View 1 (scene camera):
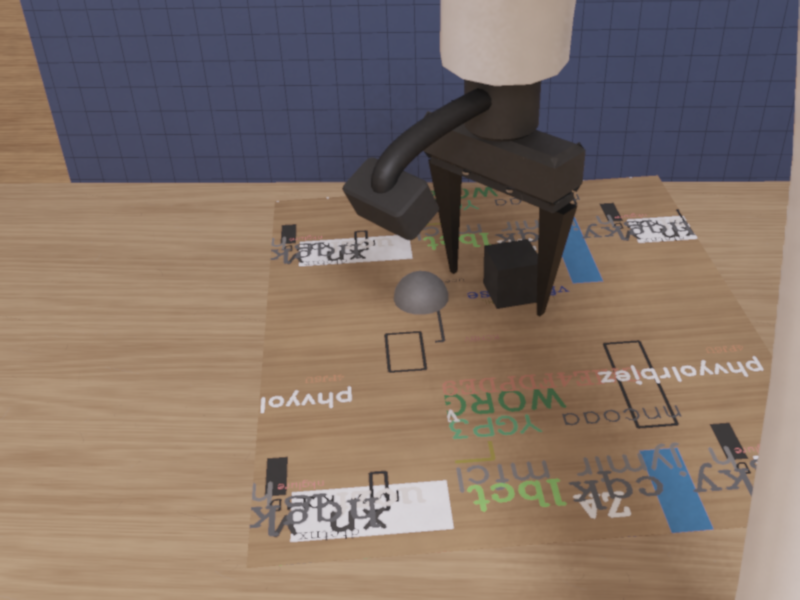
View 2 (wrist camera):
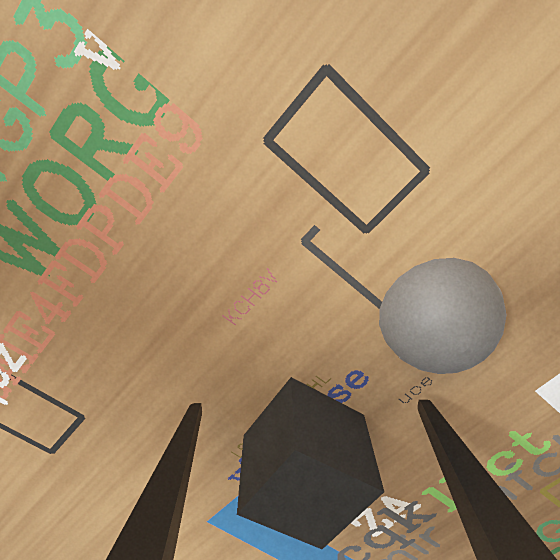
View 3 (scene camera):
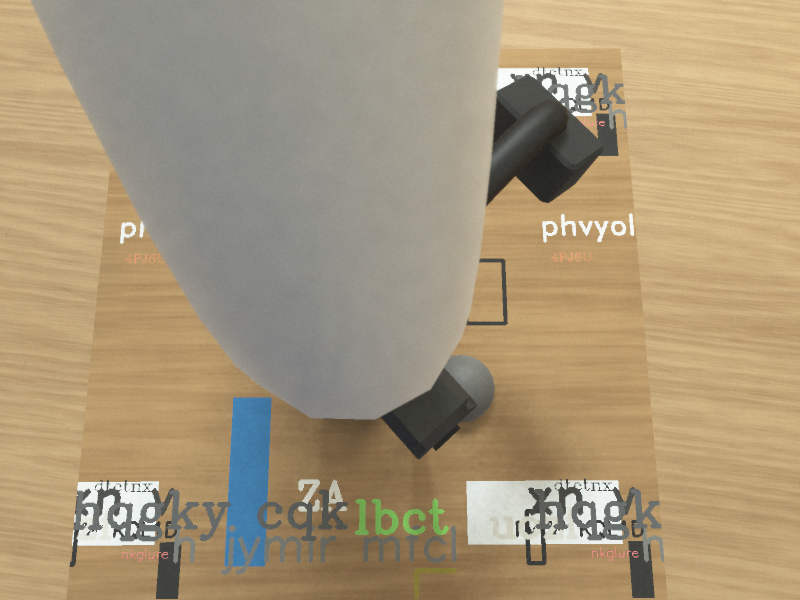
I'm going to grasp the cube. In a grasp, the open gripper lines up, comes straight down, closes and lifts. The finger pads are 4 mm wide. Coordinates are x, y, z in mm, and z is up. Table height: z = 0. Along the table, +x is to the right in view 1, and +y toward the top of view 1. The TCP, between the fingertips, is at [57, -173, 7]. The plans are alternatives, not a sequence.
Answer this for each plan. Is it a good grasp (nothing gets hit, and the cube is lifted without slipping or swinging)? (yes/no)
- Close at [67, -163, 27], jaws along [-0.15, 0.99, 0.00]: yes
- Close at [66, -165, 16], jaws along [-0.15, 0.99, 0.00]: yes
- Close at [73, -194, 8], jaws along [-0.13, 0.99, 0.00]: no
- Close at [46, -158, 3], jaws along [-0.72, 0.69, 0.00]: no
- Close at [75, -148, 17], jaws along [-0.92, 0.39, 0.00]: no
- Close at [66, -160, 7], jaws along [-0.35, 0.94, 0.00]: yes
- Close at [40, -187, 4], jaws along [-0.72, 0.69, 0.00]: no
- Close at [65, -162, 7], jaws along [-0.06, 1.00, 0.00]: yes
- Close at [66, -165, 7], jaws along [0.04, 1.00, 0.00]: yes
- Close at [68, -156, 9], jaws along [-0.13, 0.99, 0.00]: yes
